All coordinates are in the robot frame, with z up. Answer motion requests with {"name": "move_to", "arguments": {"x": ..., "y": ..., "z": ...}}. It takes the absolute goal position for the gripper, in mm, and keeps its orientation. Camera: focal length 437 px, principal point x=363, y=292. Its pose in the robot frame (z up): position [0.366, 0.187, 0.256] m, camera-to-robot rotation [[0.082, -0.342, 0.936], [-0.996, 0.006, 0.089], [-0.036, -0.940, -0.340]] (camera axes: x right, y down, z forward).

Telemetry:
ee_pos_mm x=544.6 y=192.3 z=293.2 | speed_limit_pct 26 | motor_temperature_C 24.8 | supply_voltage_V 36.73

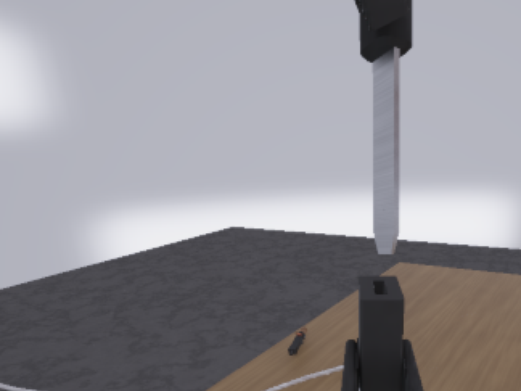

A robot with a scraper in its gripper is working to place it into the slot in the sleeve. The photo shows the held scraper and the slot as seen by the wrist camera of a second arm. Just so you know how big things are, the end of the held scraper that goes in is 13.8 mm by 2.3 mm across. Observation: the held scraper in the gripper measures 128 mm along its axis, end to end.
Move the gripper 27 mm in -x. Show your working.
Now at x=544.6 y=192.3 z=293.2
Move by x=-27.0 y=0.0 z=0.0
x: 544.6 - 27.0 = 517.6
y: 192.3 + 0.0 = 192.3
z: 293.2 + 0.0 = 293.2
Answer: {"name": "move_to", "arguments": {"x": 517.6, "y": 192.3, "z": 293.2}}
